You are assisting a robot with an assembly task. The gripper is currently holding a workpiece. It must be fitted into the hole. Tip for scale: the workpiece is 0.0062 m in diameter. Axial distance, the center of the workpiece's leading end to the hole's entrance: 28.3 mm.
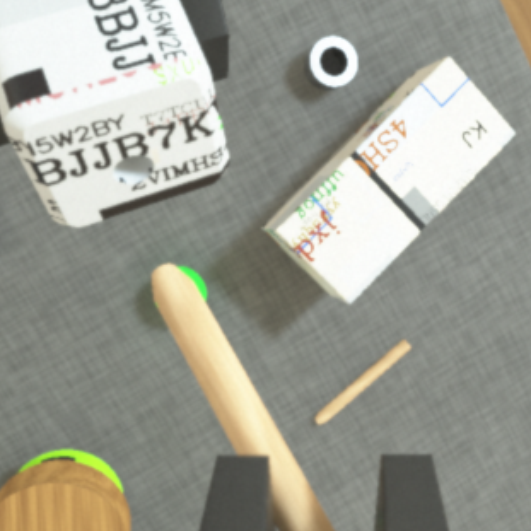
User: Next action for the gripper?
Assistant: Swing the workpiece's back end 7 degrees to the left, pivoting on its tip. Move the workpiece 1.2 mm to the right and 10.6 mm away from the viewer. Then guide it straight in.

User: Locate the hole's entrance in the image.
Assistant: [133, 169]

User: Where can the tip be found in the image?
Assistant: [163, 273]

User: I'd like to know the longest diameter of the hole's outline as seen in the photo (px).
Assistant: 43 px

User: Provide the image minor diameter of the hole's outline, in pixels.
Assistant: 27 px

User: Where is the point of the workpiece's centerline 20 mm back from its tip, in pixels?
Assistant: [222, 379]

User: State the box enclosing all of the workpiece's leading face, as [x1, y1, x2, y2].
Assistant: [151, 264, 176, 281]

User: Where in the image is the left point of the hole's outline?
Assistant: [113, 175]

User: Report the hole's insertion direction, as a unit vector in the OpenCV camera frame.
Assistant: [-0.39, -0.82, 0.41]

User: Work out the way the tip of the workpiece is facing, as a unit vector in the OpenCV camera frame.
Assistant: [-0.51, -0.76, 0.40]

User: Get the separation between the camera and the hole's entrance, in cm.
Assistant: 17.0 cm

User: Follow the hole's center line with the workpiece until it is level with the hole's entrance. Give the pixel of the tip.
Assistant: [111, 130]

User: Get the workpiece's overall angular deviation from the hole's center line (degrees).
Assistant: 7 degrees
